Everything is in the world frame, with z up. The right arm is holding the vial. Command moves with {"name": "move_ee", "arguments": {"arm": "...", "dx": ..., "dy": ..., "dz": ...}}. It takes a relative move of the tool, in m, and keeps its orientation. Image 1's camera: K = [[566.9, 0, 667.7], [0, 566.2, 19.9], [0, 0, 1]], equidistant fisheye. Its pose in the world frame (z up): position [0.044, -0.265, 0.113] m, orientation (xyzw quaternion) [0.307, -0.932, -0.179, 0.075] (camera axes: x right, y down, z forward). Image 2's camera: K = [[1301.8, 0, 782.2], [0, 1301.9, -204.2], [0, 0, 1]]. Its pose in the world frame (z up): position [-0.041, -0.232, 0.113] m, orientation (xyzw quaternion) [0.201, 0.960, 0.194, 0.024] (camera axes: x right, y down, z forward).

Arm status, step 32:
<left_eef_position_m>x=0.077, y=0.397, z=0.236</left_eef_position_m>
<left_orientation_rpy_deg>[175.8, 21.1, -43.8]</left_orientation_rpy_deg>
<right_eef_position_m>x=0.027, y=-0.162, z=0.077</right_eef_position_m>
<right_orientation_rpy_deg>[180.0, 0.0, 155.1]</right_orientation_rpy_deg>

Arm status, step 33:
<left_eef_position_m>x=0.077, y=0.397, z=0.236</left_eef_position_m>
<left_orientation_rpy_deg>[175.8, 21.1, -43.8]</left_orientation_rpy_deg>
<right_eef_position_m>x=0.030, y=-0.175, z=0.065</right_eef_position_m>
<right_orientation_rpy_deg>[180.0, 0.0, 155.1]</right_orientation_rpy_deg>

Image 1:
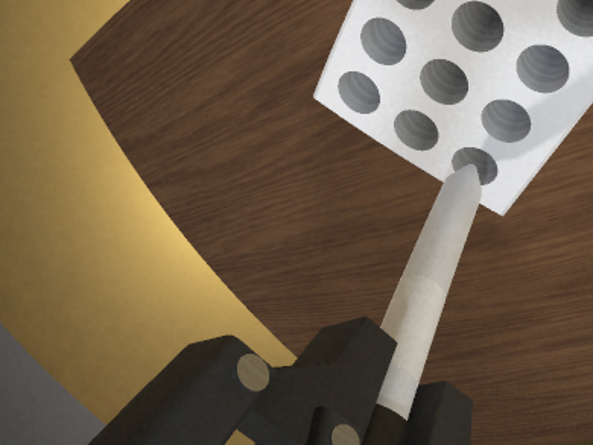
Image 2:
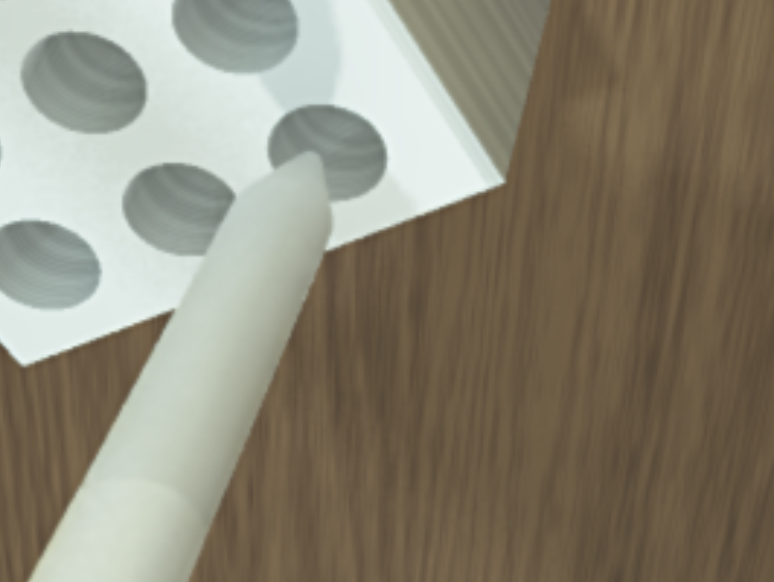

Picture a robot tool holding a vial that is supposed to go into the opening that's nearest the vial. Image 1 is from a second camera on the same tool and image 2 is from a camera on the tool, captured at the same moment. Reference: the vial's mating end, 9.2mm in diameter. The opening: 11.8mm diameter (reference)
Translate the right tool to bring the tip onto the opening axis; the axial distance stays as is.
{"name": "move_ee", "arguments": {"arm": "right", "dx": -0.001, "dy": 0.001, "dz": 0.000}}

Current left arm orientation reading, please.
[175.8, 21.1, -43.8]

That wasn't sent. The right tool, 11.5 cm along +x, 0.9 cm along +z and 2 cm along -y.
{"name": "move_ee", "arguments": {"arm": "right", "dx": 0.115, "dy": -0.020, "dz": 0.009}}
